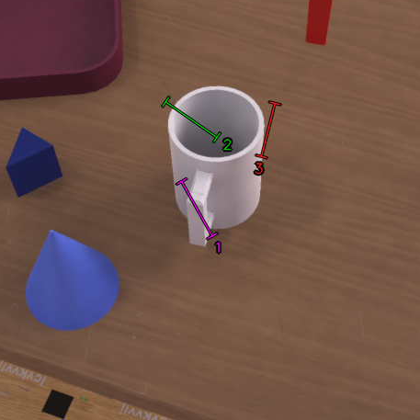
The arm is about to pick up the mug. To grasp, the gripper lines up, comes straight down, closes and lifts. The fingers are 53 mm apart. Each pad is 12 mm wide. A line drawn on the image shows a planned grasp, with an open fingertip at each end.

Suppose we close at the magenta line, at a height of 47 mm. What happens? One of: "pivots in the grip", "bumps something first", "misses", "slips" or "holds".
bumps something first
